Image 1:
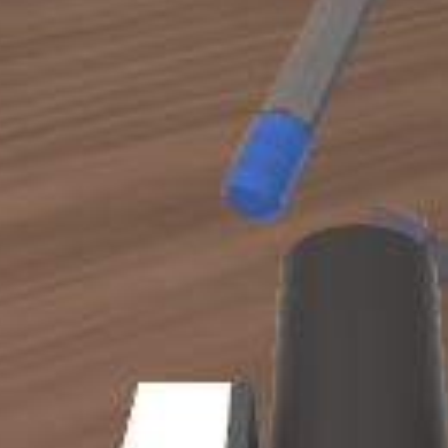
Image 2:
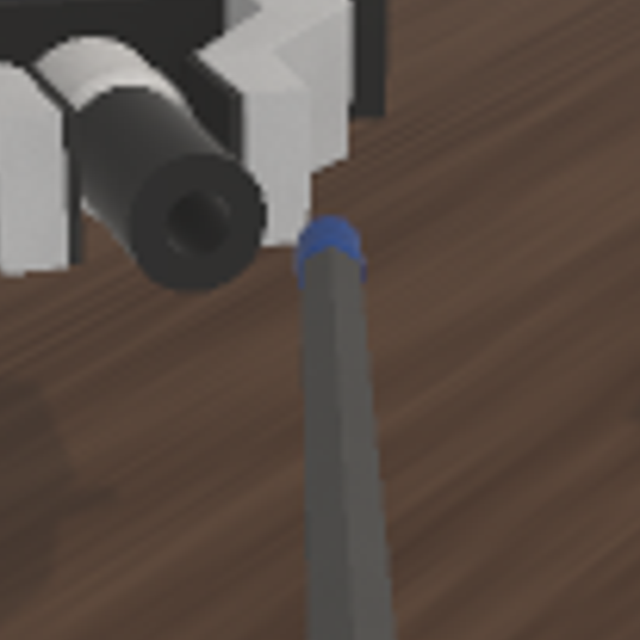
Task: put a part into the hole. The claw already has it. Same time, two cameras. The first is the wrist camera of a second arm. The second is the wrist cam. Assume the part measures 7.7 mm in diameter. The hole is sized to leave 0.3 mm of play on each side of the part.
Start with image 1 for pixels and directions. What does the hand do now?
Tilt the part's tail end 19° left and 2° farther from the camera, pivoting on its leading end. Move the part 13.1 mm right and 1.5 mm closer to the camera. Then push it straight in.
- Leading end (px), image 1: (247, 203)
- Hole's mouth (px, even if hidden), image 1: (358, 274)
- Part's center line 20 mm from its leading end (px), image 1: (307, 80)
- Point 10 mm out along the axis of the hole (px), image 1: (358, 199)
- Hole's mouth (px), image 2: (198, 224)
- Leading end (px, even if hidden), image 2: (328, 245)
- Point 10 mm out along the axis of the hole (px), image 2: (222, 250)
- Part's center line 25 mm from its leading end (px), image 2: (332, 317)
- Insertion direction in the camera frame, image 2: [-0.33, -0.48, 0.82]
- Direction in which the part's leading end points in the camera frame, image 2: [0.00, -0.49, 0.87]
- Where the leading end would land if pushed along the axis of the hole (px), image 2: (300, 219)
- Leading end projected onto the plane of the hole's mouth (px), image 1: (240, 279)
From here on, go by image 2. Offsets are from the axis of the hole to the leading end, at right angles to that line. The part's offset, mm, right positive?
13.2 mm
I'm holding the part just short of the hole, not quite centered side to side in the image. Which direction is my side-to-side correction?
Leftward.
